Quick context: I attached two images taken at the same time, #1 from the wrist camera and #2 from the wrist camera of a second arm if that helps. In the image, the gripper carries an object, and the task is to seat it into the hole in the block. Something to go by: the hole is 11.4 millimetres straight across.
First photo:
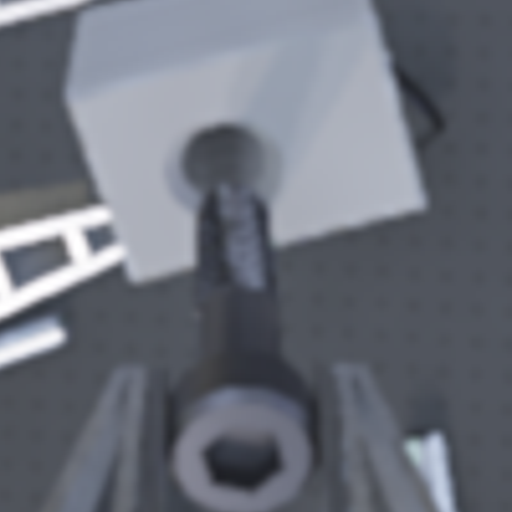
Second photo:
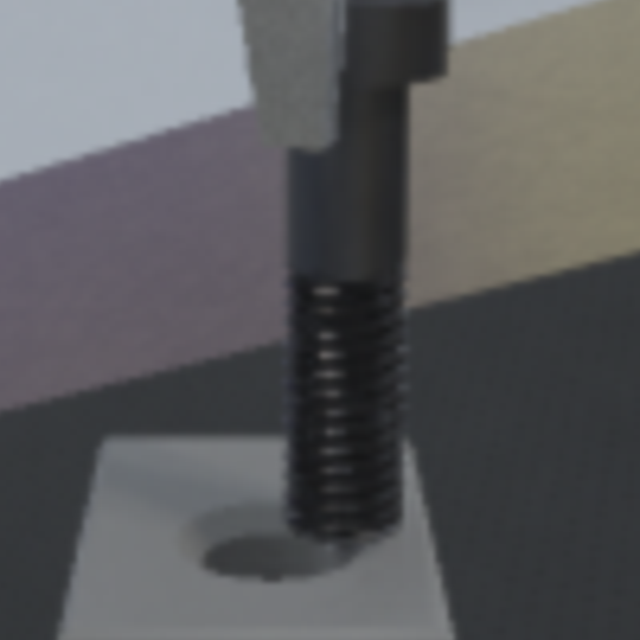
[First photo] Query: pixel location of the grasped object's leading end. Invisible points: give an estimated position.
[233, 216]

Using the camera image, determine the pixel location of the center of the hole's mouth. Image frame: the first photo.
[223, 170]

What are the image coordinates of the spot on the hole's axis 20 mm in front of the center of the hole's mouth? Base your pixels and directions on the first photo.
[226, 261]

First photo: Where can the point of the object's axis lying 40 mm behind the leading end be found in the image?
[241, 432]

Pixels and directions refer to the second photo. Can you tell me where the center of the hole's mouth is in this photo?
[270, 539]

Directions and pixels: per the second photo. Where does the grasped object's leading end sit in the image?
[343, 522]

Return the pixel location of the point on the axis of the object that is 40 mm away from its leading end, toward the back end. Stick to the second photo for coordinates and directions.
[348, 30]

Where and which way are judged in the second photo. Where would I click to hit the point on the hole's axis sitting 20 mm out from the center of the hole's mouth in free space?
[271, 302]

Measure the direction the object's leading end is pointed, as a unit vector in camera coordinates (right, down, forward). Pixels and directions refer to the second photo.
[0.00, 0.98, 0.20]

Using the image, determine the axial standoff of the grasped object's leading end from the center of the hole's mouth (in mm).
1.7 mm

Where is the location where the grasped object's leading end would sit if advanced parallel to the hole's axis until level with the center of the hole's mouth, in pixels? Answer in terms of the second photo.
[343, 542]

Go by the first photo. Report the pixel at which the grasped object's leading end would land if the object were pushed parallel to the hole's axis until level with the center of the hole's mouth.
[232, 209]

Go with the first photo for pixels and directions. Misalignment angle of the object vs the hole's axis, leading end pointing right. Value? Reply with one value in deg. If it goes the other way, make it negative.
0

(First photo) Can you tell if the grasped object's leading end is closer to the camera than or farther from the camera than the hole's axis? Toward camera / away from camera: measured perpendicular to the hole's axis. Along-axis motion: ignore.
Farther

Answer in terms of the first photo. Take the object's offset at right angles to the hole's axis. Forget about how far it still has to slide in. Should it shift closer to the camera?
Yes

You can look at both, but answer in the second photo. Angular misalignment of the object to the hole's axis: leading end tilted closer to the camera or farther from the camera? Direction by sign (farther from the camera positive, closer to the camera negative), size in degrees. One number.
0

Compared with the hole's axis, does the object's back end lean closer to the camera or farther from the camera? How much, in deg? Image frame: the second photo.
0 deg
